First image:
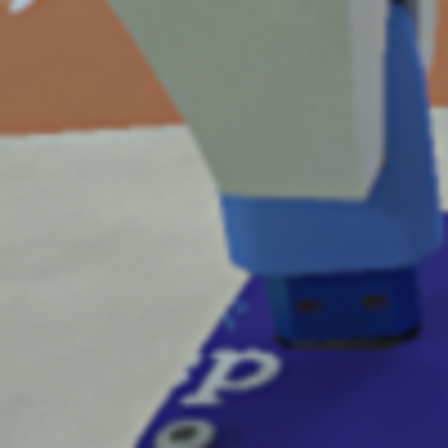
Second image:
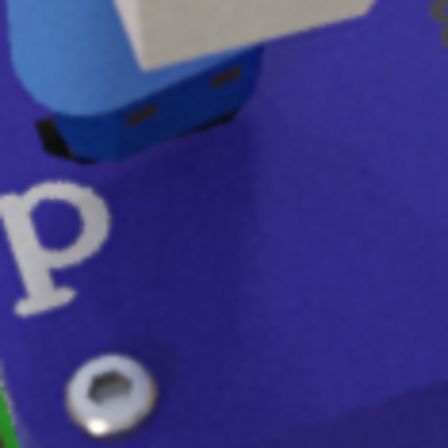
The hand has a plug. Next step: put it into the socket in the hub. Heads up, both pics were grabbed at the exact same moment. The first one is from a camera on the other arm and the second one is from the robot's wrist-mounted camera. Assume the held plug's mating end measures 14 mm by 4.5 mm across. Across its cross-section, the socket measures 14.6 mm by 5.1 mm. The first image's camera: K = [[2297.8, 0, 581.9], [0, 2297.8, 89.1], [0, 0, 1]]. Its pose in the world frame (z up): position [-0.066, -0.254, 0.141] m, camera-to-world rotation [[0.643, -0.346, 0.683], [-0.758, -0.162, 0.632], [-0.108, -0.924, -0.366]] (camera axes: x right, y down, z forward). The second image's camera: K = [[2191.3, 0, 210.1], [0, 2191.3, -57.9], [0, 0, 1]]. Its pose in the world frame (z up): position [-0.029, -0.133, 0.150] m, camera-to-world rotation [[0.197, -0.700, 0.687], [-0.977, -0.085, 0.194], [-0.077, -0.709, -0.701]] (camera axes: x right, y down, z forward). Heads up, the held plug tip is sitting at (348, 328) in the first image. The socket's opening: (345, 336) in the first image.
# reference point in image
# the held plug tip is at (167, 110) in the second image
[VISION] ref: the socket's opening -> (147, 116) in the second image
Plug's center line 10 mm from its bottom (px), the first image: (336, 238)
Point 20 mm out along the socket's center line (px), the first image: (313, 146)
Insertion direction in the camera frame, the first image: [0.11, 0.92, 0.37]
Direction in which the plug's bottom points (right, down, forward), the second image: [-0.01, 0.65, 0.76]
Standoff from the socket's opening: 1.7 mm
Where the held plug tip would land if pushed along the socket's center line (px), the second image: (169, 127)
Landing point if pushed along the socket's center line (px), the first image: (351, 344)
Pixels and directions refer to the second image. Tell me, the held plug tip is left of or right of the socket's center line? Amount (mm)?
1.3 mm right
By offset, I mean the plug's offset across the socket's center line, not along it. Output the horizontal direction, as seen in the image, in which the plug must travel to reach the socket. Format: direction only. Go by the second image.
left
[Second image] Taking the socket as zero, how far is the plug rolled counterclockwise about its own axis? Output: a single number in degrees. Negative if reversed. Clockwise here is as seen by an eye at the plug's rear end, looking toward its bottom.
+11
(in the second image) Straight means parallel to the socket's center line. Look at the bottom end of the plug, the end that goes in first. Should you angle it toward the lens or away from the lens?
toward
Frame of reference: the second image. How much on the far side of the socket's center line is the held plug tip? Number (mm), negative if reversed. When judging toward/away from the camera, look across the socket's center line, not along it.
-1.3
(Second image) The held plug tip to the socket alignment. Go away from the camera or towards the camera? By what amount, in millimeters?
1.3 mm away
